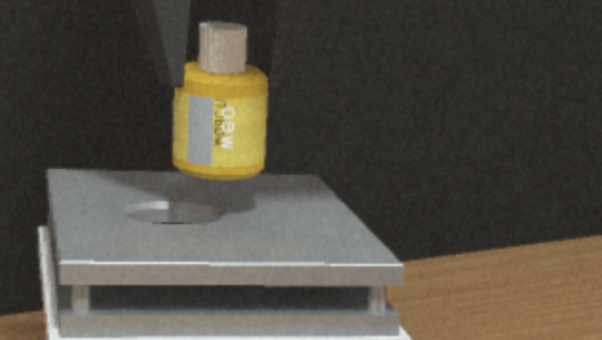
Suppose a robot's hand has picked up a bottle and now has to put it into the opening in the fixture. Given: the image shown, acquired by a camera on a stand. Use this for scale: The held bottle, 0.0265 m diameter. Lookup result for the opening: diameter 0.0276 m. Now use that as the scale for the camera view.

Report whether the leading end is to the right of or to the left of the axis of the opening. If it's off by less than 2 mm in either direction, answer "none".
Right
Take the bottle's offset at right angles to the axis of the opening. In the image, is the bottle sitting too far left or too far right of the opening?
Right
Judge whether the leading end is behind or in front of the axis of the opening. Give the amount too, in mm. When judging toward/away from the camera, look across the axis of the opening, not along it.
Can't tell exactly from this view: probably between 0 mm and 11 mm behind. I'd look again from closer, or from another side.
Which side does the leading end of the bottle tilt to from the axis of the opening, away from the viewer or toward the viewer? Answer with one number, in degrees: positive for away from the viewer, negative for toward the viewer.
4
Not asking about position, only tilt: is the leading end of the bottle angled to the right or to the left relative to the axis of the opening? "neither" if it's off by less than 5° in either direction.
neither
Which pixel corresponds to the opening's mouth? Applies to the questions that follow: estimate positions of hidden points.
(173, 212)
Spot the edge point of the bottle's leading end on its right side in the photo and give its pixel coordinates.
(256, 172)
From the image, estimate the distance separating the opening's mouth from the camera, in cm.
45.2 cm
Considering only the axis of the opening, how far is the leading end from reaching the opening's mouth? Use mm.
12 mm
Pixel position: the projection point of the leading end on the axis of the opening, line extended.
(174, 171)
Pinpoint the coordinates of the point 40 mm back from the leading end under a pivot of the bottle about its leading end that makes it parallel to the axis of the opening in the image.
(221, 30)
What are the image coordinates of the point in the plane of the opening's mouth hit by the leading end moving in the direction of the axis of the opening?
(217, 211)
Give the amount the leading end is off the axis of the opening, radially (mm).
14 mm
